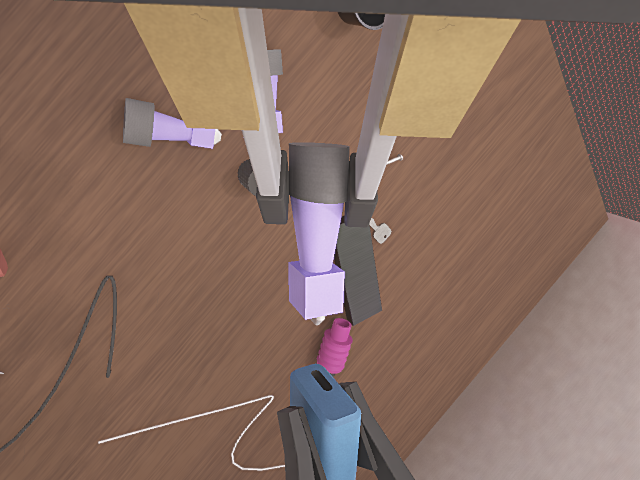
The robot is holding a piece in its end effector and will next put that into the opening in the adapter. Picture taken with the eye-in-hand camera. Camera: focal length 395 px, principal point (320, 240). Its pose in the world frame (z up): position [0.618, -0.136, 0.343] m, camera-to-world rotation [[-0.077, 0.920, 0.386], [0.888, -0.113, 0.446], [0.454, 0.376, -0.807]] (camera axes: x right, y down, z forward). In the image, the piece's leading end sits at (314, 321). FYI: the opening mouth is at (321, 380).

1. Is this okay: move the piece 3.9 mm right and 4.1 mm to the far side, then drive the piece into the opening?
Not yet. That move goes the wrong way. Twist the piece 3.6 degrees counterclockwise, as seen from its back end. Move the piece 3.9 mm right and 4.1 mm to the near side. Then push it straight in.
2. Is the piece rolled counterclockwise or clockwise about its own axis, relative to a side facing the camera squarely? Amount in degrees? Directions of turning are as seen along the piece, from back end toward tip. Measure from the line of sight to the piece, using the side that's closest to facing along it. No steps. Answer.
Counterclockwise, 24.3 degrees
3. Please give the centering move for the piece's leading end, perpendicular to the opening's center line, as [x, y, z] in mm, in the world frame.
[-0.5, 1.5, 5.4]
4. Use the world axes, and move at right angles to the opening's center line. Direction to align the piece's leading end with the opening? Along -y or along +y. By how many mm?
+y, 1.5 mm
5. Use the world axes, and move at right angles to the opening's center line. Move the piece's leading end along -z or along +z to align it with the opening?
+z
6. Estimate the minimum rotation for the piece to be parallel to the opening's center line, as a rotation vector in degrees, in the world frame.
[0, 2, 0]
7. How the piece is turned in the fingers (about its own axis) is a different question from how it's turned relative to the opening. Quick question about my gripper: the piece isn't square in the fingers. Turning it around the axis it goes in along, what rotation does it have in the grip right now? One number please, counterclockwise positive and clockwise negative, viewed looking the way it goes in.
24.5°
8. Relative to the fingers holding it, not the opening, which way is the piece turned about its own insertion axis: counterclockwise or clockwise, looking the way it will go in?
Counterclockwise
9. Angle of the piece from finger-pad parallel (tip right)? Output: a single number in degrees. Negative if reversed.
1.0
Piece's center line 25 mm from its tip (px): (315, 265)
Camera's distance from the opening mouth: 17.9 cm
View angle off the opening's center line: 52.2 degrees
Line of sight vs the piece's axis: 61.8 degrees
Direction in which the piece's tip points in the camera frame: [-0.02, 0.96, 0.28]
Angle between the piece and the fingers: 54.8 degrees
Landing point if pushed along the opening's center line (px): (312, 373)
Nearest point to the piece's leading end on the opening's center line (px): (324, 327)
